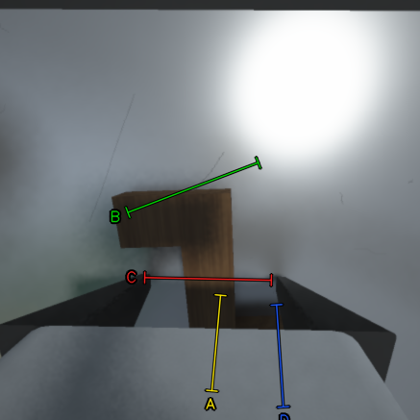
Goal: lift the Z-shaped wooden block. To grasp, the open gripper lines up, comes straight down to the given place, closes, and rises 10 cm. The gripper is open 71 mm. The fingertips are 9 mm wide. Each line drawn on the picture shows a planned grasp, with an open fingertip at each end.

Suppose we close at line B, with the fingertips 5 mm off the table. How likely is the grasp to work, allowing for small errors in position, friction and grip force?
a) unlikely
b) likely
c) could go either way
a
